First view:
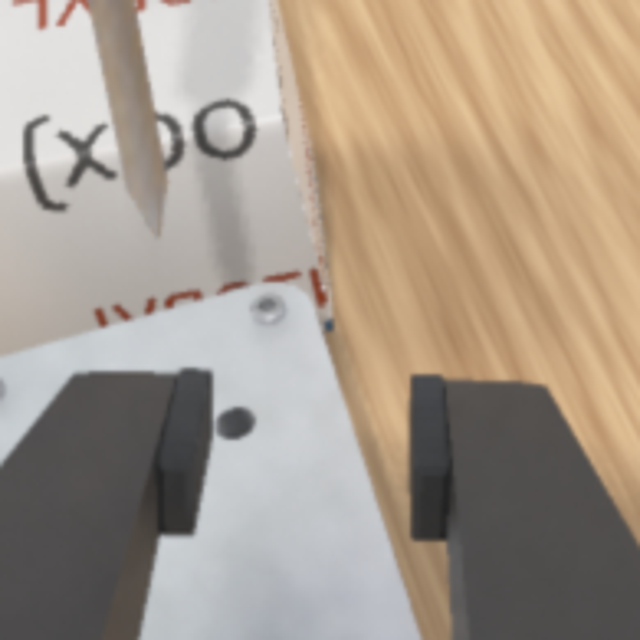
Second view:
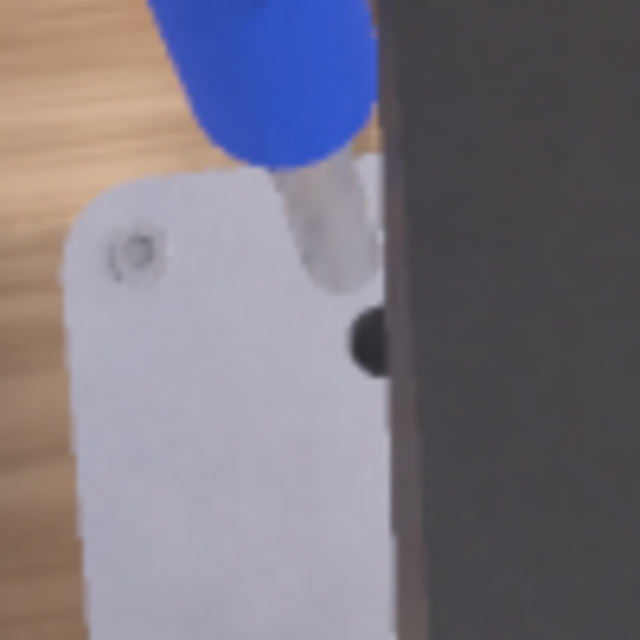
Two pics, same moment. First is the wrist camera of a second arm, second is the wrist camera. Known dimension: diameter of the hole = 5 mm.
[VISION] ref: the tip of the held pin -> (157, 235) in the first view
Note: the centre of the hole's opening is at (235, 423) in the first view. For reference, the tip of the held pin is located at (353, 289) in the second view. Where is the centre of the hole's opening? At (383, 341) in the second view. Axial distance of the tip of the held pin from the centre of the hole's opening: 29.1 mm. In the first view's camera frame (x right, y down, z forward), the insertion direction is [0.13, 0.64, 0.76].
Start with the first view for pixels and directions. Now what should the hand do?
Tilt the held pin's rear end 6° left and 6° toward the camera, pivoting on its tip. Move the held pin 1.6 mm right and 3.4 mm toward the camera. Then guide it straight in.
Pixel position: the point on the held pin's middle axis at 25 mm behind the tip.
(117, 30)
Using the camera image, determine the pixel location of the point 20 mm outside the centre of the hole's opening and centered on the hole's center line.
(197, 309)
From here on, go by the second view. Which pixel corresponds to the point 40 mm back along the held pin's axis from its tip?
(277, 54)
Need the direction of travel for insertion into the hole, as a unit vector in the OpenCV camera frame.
[-0.04, 0.37, 0.93]
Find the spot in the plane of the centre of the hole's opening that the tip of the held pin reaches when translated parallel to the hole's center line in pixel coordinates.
(338, 372)
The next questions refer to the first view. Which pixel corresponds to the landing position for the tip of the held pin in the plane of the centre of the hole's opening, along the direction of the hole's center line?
(215, 407)
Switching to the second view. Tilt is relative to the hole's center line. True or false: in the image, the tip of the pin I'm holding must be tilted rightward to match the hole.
False
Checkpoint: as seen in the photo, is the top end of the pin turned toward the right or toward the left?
left
